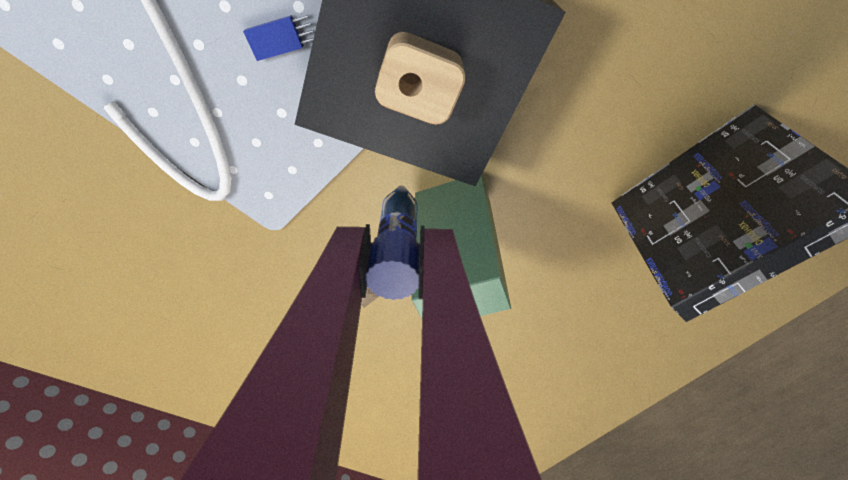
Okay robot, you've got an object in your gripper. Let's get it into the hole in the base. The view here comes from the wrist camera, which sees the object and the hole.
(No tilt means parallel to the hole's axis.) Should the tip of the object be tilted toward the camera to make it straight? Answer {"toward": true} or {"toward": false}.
{"toward": false}
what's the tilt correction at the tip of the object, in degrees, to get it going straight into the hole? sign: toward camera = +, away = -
-2°
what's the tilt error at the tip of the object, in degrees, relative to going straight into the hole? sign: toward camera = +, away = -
+2°
